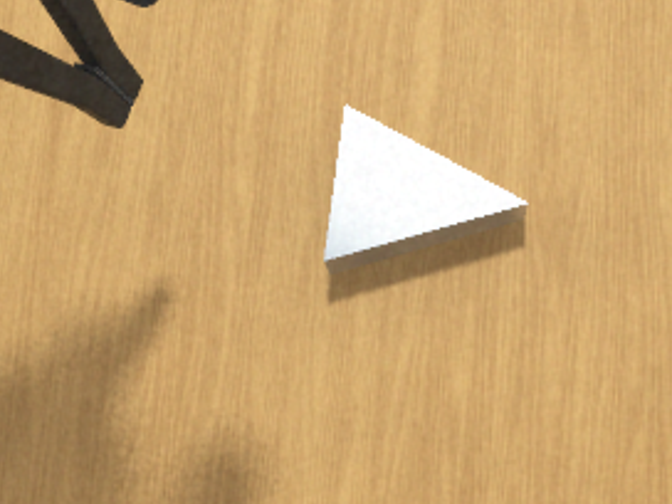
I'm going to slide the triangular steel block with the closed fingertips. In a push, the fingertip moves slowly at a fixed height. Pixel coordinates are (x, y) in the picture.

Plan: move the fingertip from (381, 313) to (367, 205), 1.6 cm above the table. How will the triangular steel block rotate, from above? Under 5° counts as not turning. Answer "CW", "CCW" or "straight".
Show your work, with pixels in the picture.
In the picture, it goes mostly up.
The center of mass is at (400, 197).
The push's line passes left of the center of mass.
Pushing up, left of the center of mass, turns it clockwise.
Answer: CW
